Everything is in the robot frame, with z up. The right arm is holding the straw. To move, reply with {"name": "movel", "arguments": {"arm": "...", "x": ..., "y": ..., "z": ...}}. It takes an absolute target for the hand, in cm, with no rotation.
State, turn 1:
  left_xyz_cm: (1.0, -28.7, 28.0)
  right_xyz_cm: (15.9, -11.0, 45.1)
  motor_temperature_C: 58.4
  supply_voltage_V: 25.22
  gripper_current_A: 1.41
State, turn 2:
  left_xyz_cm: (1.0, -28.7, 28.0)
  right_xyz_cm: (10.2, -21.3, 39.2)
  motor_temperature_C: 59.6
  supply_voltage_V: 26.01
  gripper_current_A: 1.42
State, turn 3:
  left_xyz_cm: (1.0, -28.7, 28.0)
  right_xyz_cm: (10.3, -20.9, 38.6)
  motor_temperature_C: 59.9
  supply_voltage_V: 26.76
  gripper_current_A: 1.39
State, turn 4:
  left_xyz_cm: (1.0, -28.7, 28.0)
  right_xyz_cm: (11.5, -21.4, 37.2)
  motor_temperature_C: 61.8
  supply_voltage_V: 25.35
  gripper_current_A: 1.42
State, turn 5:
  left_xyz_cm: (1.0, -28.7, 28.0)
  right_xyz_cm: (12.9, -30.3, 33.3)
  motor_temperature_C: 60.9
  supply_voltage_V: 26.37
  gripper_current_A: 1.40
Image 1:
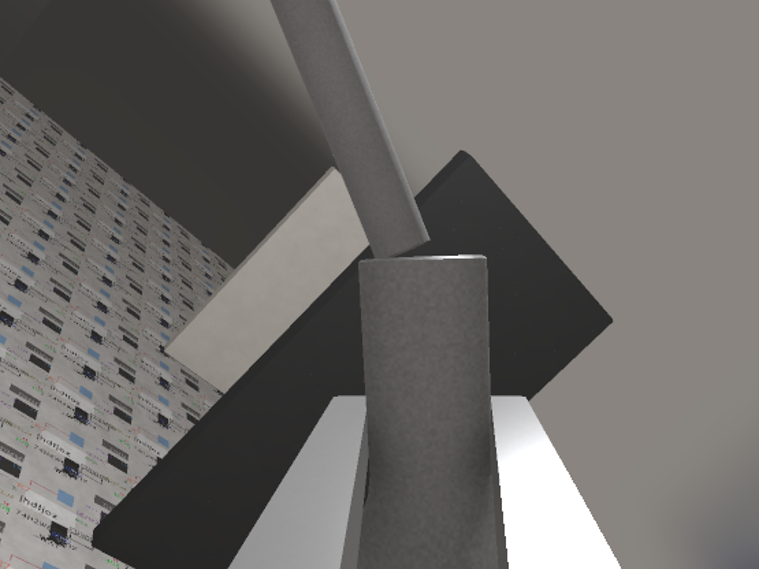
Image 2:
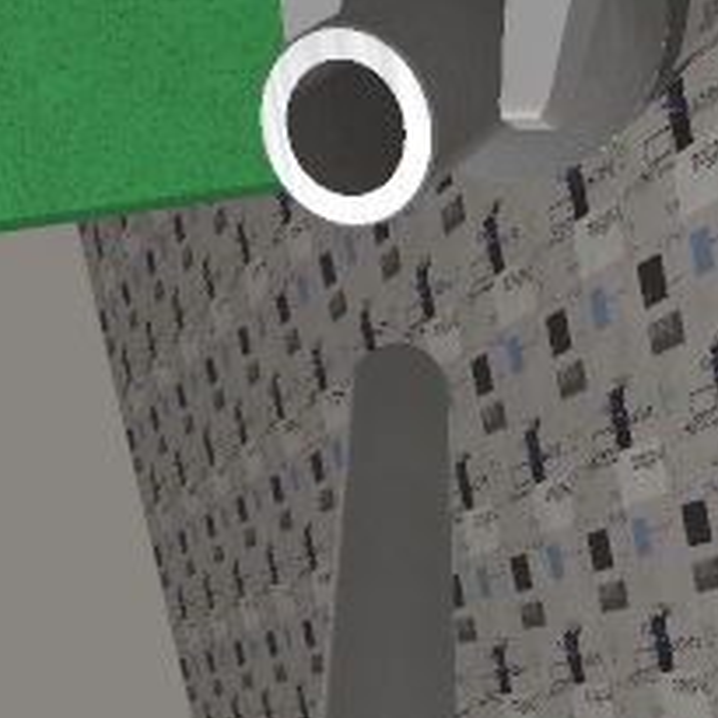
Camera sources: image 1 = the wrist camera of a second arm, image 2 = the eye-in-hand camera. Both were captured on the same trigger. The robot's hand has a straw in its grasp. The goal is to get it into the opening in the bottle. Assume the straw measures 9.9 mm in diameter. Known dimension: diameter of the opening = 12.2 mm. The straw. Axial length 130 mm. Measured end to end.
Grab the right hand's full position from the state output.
(12.9, -30.3, 33.3)
